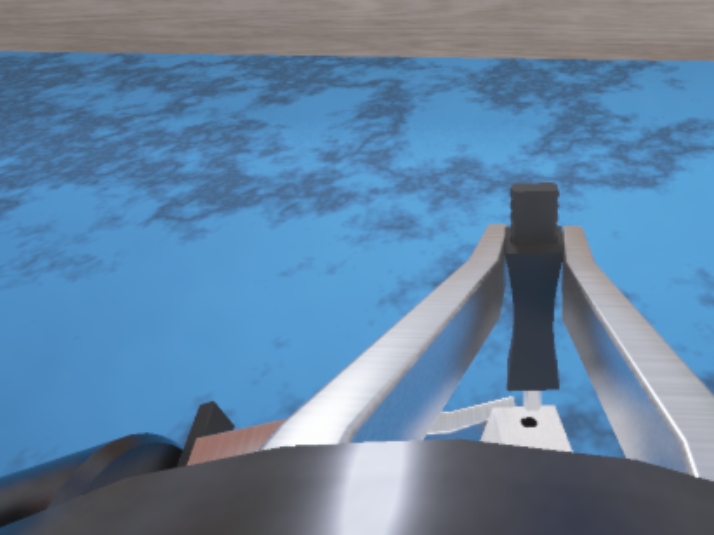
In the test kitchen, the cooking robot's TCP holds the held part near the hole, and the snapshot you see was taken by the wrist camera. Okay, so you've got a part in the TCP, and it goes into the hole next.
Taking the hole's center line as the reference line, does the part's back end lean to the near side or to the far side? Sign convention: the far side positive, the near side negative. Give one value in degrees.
-11

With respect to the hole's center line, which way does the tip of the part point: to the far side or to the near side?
Far side

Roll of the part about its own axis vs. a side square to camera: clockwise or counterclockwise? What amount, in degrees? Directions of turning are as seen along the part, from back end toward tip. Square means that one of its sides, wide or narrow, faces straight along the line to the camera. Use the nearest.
Unclear from this view: probably between 25 deg clockwise and 7 deg counterclockwise. A closer look or another angle would help.

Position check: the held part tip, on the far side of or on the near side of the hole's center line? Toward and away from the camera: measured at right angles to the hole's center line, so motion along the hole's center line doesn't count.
Near side

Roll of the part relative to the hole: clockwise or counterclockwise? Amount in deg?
Hard to tell from this view: somewhere between 26 deg clockwise and 5 deg counterclockwise. I'd look again from closer, or from another side.

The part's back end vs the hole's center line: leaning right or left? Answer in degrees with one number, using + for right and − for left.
-15

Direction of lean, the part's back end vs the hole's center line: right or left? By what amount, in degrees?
Left, 15 deg

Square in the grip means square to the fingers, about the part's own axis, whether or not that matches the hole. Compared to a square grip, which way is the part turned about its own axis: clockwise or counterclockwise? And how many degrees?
Can't tell exactly from this view: somewhere between 19 deg clockwise and 12 deg counterclockwise. I'd look again from closer, or from another side.
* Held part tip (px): (532, 406)
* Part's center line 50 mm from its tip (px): (533, 267)
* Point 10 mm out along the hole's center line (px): (539, 397)

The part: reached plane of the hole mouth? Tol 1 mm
No
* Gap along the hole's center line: 9.3 mm
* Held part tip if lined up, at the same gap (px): (538, 399)
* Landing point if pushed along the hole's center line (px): (522, 430)
